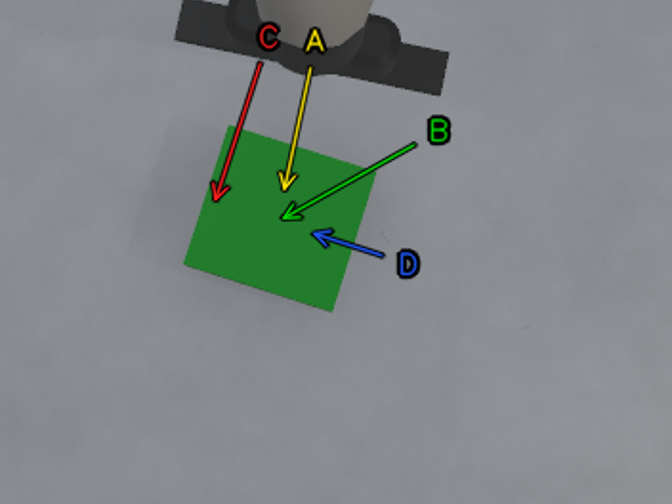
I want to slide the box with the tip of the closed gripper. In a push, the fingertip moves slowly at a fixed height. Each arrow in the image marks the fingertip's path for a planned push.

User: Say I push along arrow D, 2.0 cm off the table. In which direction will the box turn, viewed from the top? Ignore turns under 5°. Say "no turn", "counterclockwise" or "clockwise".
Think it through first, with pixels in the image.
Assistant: The push goes from (382, 255) to (314, 233).
In the image, it goes mostly left.
The center of mass is at (280, 220).
The push's line passes through the center of mass.
Pushing left, through the center of mass, slides it with almost no turn.
Answer: no turn
